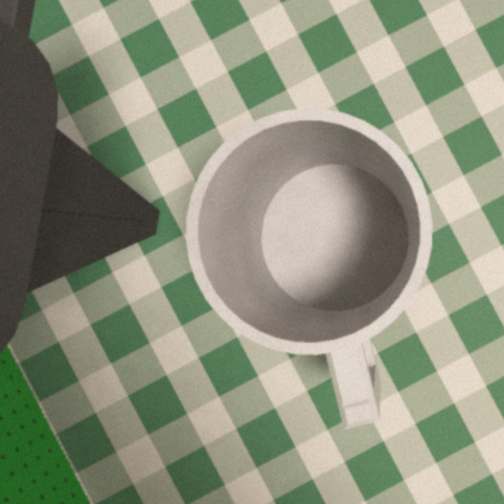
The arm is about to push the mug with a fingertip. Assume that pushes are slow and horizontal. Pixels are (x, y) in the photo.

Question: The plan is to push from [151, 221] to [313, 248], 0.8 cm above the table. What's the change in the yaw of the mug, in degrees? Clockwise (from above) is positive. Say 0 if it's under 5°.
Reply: 0
